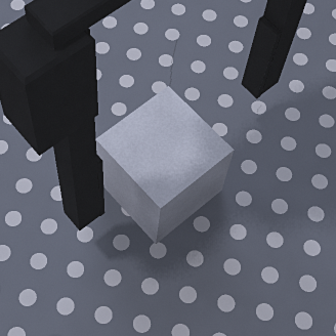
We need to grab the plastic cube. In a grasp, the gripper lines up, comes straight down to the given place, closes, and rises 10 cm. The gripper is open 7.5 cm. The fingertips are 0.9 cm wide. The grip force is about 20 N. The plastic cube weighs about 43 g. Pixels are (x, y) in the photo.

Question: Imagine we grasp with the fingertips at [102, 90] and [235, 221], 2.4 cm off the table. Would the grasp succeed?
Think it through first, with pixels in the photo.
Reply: Way in: clear.
The fingers overlap it by 1.2 cm from their tips.
Width at the pads: 3.5 cm
Once gripped, the pads press on it head-on.
Weight: about 43 g
Center of mass: [162, 166], 0.3 cm horizontally from the middle of where it's gripped
The pads can hold that.
Answer: Yes
